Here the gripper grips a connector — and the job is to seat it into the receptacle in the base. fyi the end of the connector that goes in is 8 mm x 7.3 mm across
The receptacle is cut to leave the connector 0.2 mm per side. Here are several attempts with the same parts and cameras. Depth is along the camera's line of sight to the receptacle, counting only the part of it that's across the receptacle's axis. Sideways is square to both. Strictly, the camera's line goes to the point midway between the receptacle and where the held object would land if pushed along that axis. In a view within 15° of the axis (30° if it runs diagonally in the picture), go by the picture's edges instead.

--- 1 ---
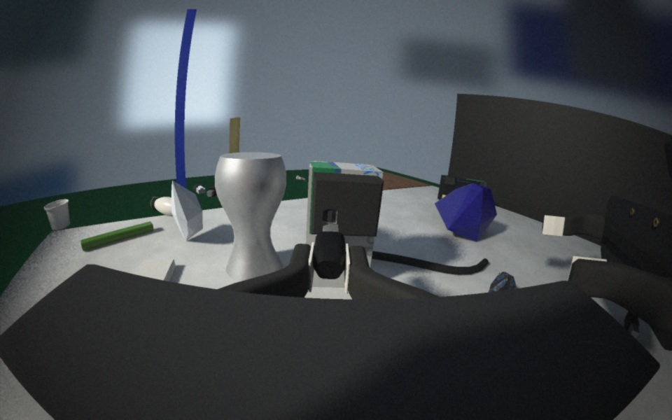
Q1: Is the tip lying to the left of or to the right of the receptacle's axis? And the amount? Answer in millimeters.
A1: 0.8 mm left

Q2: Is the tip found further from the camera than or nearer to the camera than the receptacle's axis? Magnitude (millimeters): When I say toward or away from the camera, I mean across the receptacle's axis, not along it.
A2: 3.1 mm further

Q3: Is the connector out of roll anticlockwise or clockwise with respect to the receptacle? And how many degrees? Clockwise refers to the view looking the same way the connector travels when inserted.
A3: 2° anticlockwise

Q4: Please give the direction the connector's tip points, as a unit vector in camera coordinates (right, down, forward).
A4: [-0.01, -0.36, 0.93]

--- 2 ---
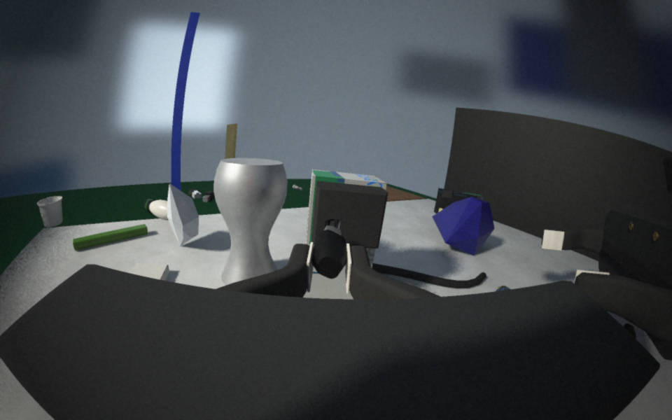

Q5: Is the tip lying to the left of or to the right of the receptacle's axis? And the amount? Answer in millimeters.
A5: 1.5 mm left

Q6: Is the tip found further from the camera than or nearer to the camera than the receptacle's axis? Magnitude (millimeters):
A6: 0.3 mm further

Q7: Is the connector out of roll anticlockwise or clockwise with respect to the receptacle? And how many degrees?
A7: 23° clockwise

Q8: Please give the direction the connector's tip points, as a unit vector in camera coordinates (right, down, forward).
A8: [-0.01, -0.31, 0.95]

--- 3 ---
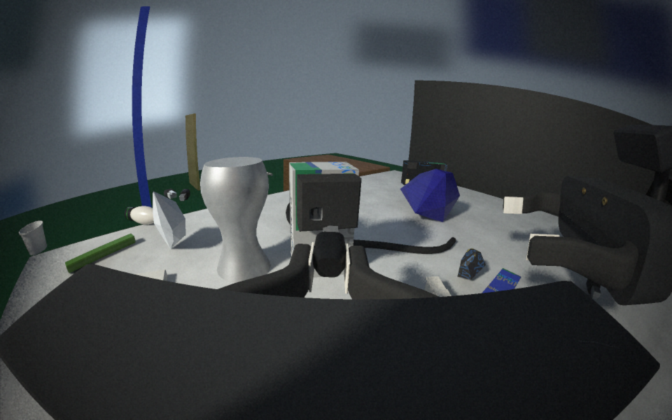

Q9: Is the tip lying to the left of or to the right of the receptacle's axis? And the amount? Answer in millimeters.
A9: 2.3 mm right

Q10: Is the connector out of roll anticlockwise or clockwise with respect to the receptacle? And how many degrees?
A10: 0°

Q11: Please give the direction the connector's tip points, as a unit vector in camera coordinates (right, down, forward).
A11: [-0.01, -0.31, 0.95]

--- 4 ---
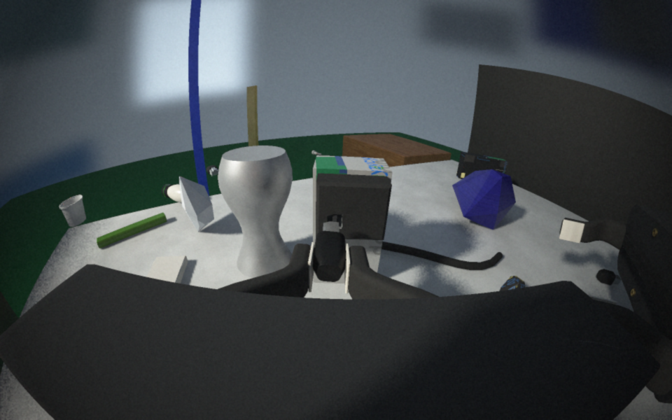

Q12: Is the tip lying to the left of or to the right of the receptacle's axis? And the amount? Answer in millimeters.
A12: 2.0 mm left

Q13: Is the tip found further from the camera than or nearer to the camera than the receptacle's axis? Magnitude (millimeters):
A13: 0.4 mm nearer

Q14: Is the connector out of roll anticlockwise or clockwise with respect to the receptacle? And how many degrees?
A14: 4° clockwise

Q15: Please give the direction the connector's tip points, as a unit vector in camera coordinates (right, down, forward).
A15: [0.00, -0.45, 0.89]
